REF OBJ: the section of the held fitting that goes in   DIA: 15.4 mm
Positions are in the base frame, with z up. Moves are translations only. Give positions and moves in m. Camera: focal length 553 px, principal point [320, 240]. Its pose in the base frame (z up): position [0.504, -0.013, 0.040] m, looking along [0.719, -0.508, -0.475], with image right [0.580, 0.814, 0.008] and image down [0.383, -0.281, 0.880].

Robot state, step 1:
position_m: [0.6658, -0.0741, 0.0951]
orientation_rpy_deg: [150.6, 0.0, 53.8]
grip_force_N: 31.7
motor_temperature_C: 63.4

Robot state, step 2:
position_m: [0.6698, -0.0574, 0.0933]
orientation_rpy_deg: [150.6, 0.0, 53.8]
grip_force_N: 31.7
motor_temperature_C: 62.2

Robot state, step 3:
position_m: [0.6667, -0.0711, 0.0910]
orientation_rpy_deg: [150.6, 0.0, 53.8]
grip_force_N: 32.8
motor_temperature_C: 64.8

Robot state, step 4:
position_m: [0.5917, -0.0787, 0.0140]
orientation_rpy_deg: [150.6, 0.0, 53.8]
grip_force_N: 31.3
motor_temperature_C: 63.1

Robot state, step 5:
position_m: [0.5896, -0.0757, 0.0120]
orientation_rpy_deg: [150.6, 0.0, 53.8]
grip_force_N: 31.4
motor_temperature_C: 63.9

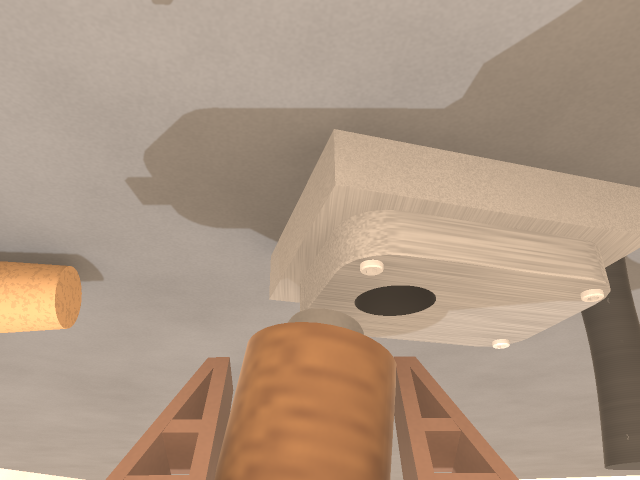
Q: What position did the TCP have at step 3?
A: [0.6667, -0.0711, 0.0910]

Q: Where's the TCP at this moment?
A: [0.5896, -0.0757, 0.0120]

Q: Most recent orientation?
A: [150.6, 0.0, 53.8]
